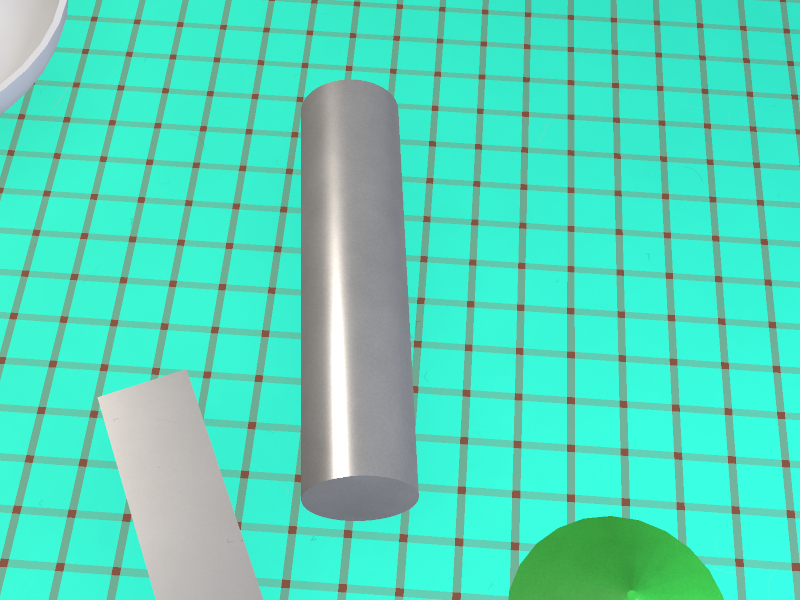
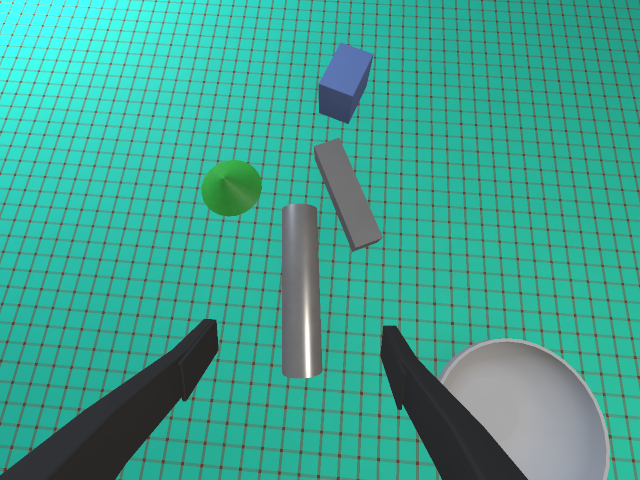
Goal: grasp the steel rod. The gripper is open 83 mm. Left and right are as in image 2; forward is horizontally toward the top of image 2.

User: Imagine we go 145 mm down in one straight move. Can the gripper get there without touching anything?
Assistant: Yes.
